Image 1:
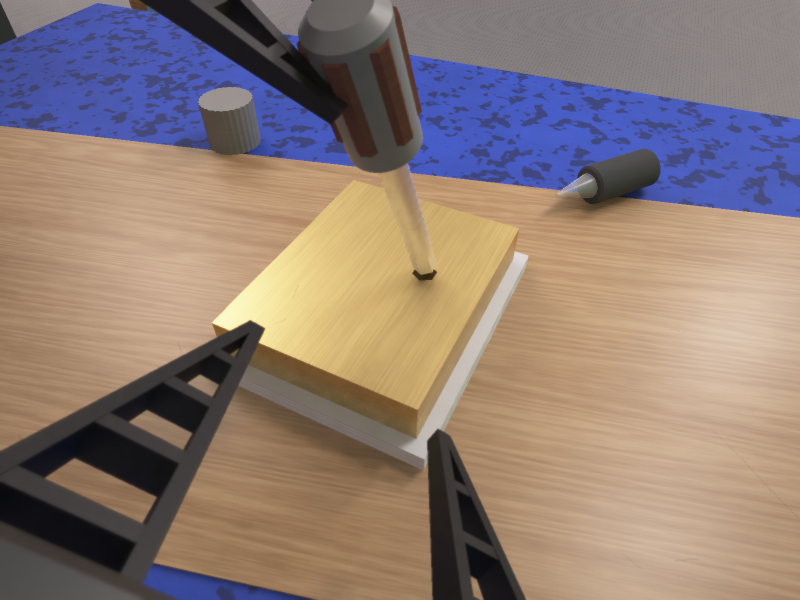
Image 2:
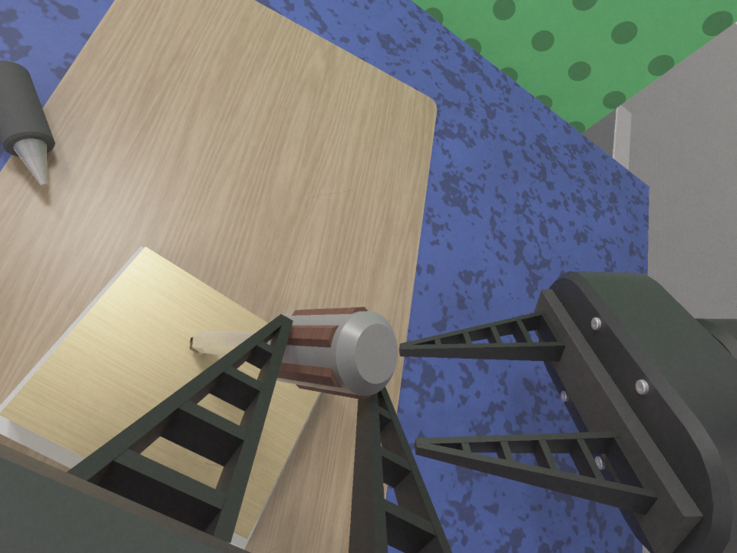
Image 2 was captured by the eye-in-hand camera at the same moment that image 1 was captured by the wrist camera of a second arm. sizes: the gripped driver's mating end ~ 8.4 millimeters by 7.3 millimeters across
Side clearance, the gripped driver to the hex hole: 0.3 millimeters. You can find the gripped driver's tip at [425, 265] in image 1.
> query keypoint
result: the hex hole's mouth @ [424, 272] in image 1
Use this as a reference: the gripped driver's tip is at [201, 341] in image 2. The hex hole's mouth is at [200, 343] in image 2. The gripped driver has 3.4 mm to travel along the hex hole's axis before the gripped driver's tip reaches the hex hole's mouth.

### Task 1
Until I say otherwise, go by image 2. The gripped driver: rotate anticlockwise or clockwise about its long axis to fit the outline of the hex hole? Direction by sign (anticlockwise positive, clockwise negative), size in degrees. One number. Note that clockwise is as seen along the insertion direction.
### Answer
-2
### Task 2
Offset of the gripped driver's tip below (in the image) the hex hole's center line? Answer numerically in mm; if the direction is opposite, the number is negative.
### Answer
0.0
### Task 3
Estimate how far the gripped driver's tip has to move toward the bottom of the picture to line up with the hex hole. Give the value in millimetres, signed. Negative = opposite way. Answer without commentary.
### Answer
0.0
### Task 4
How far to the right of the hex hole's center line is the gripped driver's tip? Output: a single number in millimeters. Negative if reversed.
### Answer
-0.1
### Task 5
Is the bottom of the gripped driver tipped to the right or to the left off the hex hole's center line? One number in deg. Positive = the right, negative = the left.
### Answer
-17
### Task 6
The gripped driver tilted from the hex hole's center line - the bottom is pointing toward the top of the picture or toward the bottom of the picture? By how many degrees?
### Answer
up, 12°
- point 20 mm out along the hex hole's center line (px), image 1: [426, 228]
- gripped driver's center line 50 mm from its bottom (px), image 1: [394, 173]
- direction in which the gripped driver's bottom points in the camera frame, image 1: [0.21, 0.45, 0.87]
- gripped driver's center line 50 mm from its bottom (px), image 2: [266, 346]
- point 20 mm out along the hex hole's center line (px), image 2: [208, 331]
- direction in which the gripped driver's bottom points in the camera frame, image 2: [-0.67, 0.08, 0.73]
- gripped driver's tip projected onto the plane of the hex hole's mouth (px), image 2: [200, 343]
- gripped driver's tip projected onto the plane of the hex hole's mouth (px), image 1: [424, 272]
